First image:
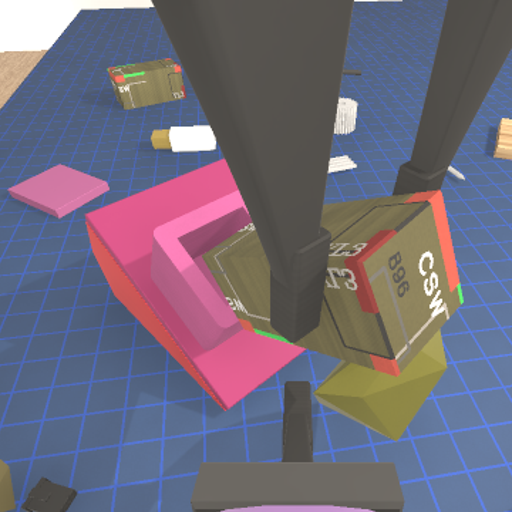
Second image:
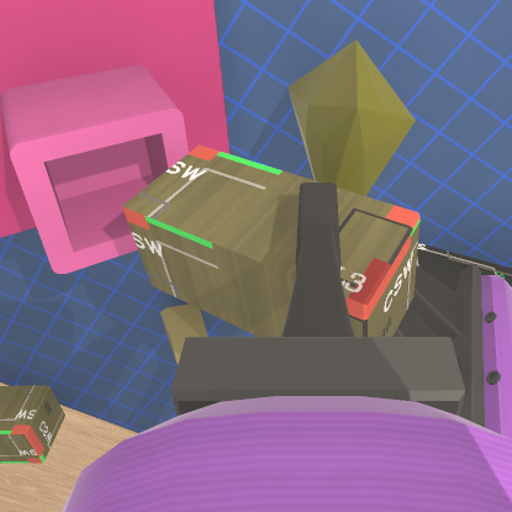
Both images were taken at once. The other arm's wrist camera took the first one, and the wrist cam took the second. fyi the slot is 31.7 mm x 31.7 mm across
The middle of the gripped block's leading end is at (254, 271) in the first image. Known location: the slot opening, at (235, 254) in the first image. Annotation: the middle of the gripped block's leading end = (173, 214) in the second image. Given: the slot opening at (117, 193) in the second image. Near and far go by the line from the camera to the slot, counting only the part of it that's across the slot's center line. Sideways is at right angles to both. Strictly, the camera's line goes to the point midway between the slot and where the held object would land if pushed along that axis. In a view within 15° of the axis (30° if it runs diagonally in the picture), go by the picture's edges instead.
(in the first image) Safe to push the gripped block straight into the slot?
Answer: Not yet. Tilt the gripped block's tail end 27° left and 13° to the far side, pivoting on its tip. Twist it 5° clockwise, as seen from its tail end. Shift the gripped block 9 mm left and 9 mm to the far side. Then slide it straight in.

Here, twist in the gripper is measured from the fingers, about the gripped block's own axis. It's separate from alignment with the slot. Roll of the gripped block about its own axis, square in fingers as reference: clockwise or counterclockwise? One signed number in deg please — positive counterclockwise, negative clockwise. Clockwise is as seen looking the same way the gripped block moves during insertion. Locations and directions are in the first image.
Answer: 7

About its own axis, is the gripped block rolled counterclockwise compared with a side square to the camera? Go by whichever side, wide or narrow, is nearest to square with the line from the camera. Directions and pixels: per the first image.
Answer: Yes
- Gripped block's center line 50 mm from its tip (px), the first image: (357, 279)
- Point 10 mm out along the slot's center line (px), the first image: (241, 242)
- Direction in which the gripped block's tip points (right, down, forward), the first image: [-0.63, -0.19, 0.76]
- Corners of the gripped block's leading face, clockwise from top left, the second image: (122, 205), (196, 147), (213, 220), (150, 281)
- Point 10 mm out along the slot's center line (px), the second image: (125, 211)
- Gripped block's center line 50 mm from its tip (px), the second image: (323, 272)
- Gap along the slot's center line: 13 mm
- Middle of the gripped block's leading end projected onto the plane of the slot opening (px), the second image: (161, 192)
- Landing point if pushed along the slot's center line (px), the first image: (245, 284)
